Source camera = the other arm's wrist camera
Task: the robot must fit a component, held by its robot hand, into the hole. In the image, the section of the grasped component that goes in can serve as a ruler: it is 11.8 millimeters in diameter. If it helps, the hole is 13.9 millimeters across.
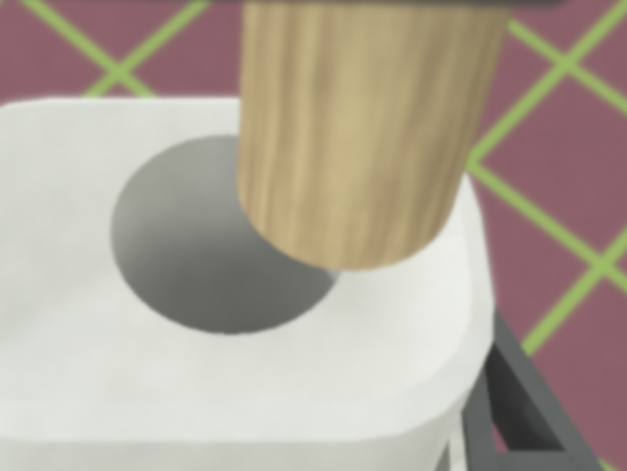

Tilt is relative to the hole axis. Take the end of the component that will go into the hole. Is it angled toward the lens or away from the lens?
Toward the lens

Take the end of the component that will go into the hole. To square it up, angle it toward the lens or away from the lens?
Away from the lens

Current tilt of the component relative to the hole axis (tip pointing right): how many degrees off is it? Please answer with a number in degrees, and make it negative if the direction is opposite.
1

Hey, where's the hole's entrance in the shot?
(229, 229)

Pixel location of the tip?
(342, 197)

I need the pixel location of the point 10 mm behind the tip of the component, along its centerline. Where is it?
(364, 71)

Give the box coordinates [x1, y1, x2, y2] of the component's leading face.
[264, 136, 421, 262]

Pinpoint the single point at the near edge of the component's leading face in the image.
(336, 262)

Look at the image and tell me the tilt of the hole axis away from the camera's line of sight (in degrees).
34 degrees

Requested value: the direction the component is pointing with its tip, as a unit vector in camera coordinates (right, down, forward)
[0.00, 0.54, 0.84]

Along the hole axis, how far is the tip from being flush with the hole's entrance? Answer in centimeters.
0.4 cm

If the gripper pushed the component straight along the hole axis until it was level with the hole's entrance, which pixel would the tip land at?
(335, 235)

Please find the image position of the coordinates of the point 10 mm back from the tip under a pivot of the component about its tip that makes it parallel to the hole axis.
(365, 76)

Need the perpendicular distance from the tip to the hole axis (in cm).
0.6 cm
